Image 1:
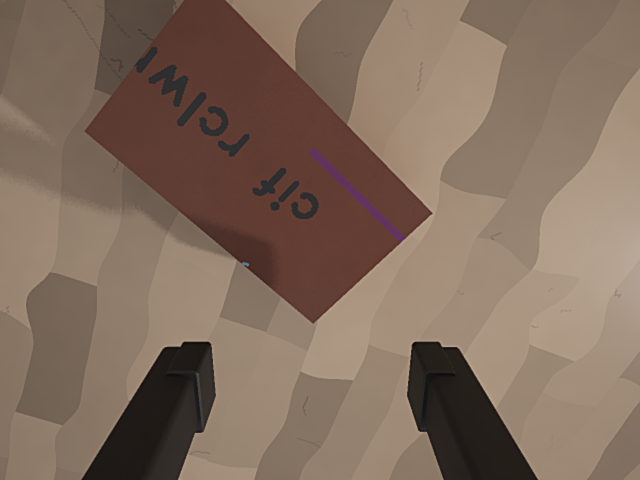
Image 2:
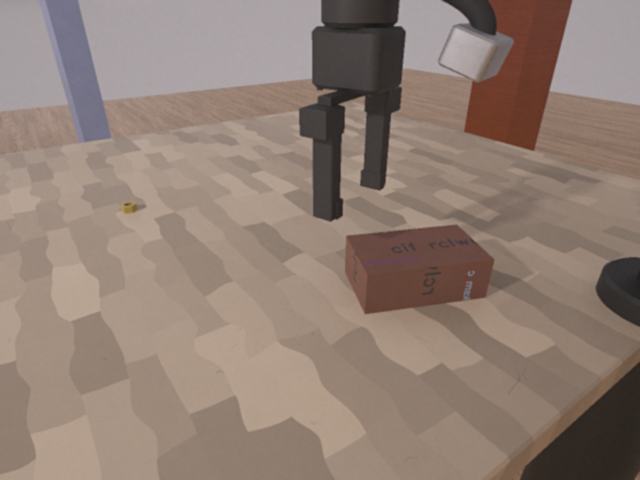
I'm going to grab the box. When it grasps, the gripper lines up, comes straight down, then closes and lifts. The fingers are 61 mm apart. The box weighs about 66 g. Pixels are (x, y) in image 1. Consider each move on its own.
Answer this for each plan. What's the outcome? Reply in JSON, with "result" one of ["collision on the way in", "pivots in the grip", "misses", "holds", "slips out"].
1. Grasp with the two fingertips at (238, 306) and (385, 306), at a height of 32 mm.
{"result": "slips out"}
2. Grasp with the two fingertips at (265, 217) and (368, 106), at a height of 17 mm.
{"result": "collision on the way in"}
